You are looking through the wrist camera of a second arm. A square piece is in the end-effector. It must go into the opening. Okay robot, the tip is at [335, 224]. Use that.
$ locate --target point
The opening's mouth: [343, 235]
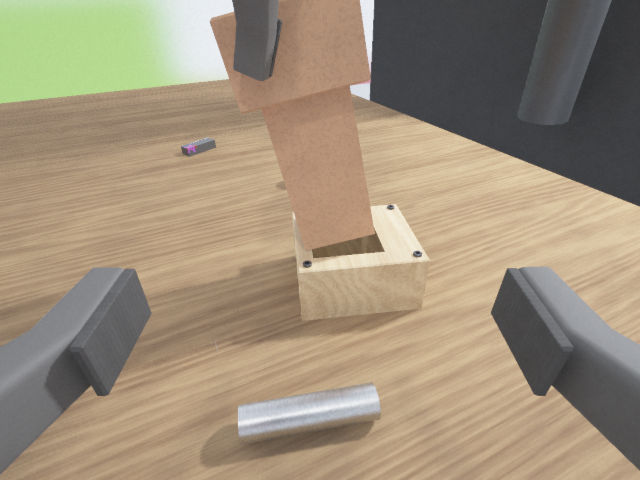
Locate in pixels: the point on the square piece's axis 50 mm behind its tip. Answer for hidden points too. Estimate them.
[317, 148]
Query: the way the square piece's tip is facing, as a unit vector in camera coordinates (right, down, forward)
[0.22, 0.80, 0.55]
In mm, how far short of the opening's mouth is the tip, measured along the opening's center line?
5 mm
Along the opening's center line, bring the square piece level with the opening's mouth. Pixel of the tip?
[335, 231]
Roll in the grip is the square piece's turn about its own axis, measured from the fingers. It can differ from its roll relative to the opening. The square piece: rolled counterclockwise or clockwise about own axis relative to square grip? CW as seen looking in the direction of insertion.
Counterclockwise
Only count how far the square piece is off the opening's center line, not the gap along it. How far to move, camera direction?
4 mm toward the camera.
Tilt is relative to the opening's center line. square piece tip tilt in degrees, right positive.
11
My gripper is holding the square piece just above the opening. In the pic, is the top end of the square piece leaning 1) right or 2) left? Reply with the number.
2
